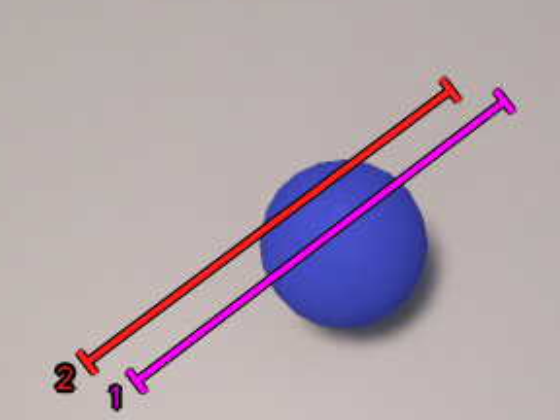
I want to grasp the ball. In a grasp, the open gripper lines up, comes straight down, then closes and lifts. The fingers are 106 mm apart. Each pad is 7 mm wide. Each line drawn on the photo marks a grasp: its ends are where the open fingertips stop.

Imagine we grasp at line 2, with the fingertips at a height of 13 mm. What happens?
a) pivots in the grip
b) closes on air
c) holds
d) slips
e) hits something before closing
d
